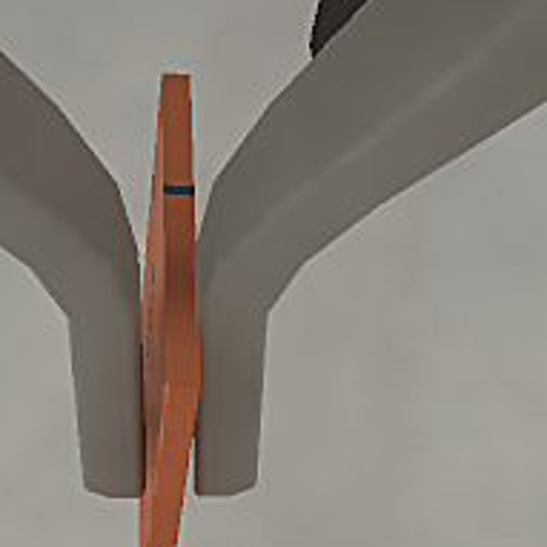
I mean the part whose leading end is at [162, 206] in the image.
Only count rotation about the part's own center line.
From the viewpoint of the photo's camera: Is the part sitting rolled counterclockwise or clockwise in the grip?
clockwise
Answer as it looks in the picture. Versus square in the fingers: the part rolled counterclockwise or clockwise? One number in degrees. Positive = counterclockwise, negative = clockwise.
-6
